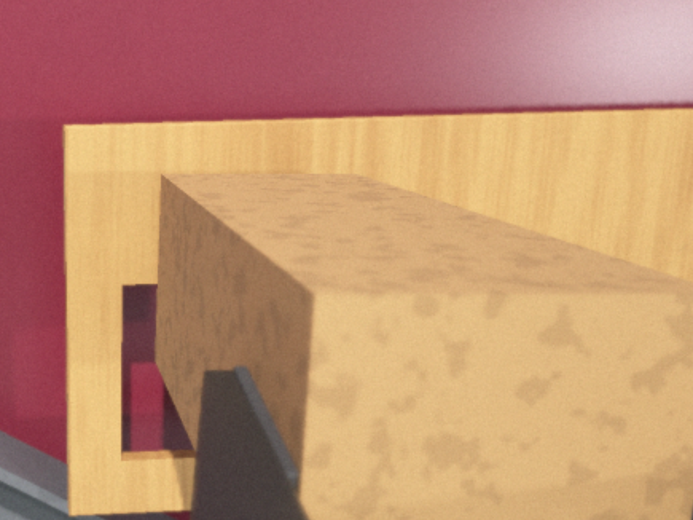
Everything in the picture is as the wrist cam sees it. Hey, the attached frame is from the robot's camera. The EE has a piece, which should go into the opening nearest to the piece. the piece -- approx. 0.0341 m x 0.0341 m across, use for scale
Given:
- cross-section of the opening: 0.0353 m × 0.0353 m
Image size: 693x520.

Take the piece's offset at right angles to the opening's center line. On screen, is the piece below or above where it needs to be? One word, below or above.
above
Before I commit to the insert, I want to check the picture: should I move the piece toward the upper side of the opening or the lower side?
Move it toward the lower side in the picture.
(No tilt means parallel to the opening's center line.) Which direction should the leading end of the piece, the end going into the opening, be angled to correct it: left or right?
left
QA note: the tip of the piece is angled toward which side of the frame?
Right
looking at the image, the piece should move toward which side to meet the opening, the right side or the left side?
the left side
